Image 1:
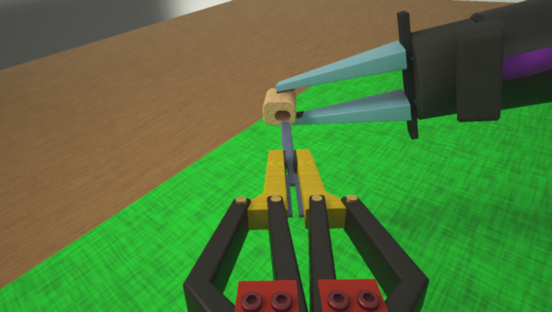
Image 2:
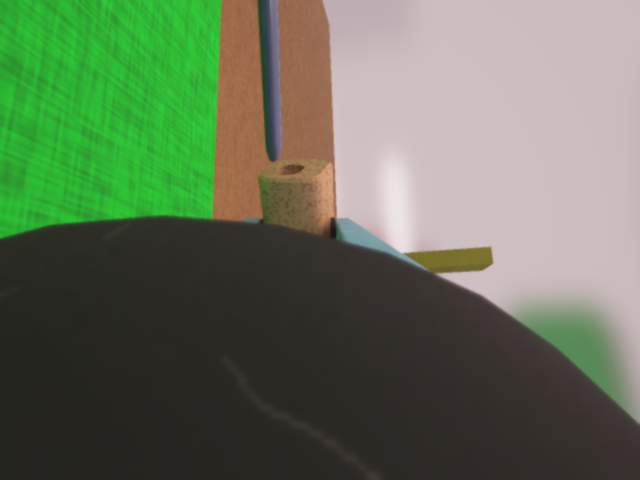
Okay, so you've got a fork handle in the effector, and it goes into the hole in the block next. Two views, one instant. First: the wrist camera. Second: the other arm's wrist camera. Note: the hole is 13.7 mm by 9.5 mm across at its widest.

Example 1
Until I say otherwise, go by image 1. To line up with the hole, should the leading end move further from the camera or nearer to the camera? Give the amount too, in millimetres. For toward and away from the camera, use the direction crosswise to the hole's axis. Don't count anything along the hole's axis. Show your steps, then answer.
Image 1: leading end at (285, 122), hole at (282, 115)
Image 2: leading end at (274, 159), hole at (289, 169)
Let g be the gap along the axis, d the offset away from image 1's camera, and s the offset to the right in image 1
s ≈ 2.7 mm
In image 1 it looks 5.4 mm out along the axis: 0.37 g + 0.93 d - 0.01 s = 5.4
In image 2 it looks 3.7 mm out along the axis: 0.97 g + 0.11 d - 0.23 s = 3.7
Solving: g = 4.0 mm, d = 4.3 mm
=> 4.3 mm nearer
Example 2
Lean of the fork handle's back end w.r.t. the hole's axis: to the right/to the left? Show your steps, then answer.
Leading end at (285, 122)
50 mm back along its center line: (287, 145)
If it were straight, that would be at (283, 150)
The difference has a component of 4.0 px to the right
At about 1.43 px/mm, that's 4.0 / 1.43 = 2.8 mm
Its back end leans asin(2.8 / 50) = 3° that way, so its leading end points to the left
=> right
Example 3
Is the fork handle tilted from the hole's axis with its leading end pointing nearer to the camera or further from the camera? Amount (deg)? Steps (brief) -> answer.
Leading end at (285, 122)
50 mm back along its center line: (287, 145)
If it were straight, that would be at (283, 150)
The difference has a component of 5.6 px nearer to the camera
At about 1.26 px/mm, that's 5.6 / 1.26 = 4.4 mm
Its back end leans asin(4.4 / 50) = 5° that way, so its leading end points further from the camera
=> 5° further
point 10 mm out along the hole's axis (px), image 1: (282, 120)
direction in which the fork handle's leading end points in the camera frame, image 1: [-0.01, -0.42, 0.91]
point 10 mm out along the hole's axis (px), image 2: (287, 140)
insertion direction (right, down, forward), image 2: [0.04, 0.90, 0.44]
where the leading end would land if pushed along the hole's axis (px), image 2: (275, 171)
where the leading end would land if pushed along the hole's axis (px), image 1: (285, 120)
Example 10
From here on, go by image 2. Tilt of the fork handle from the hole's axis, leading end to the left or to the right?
left
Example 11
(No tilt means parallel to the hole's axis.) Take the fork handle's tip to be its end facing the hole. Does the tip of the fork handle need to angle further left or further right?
Further right
